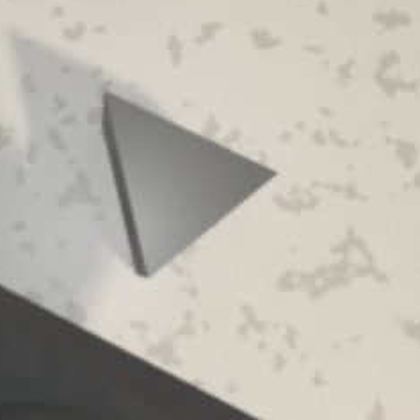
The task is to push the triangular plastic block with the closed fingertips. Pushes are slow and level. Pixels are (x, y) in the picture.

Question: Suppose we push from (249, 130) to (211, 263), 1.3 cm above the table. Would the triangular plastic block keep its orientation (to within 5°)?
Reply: No.
